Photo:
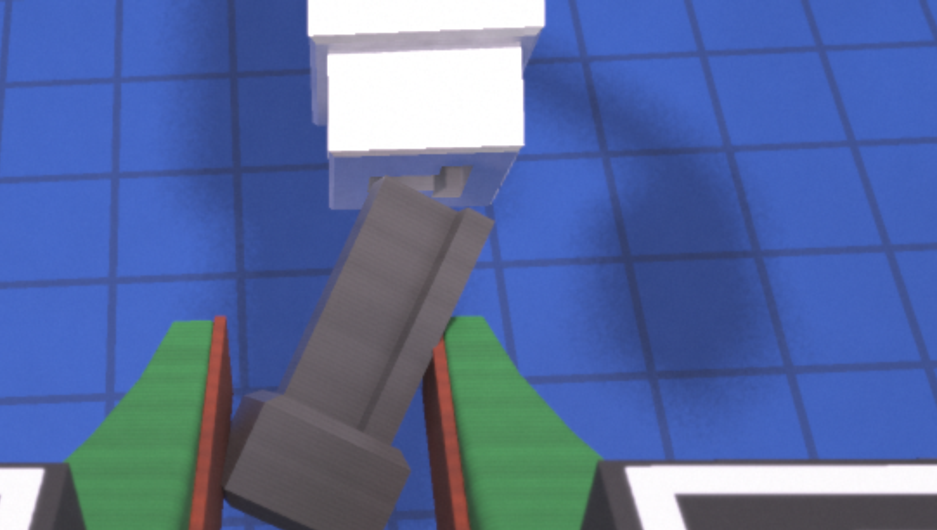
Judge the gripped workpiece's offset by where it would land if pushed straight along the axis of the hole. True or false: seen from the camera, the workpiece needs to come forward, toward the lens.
False
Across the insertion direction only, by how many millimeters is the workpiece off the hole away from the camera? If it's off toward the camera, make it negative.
-13.0 mm
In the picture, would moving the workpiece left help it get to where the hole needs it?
Yes
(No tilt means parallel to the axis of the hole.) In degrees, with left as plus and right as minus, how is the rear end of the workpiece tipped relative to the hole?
+26°
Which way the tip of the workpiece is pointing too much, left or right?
It points too much to the right.
